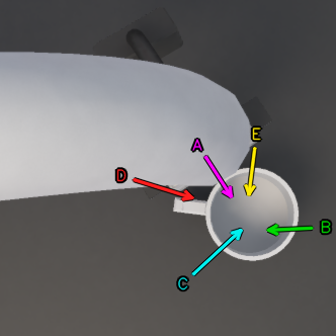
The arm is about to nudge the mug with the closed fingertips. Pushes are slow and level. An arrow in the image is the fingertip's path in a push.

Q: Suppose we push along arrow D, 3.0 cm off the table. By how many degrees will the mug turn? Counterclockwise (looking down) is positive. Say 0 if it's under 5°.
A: 0
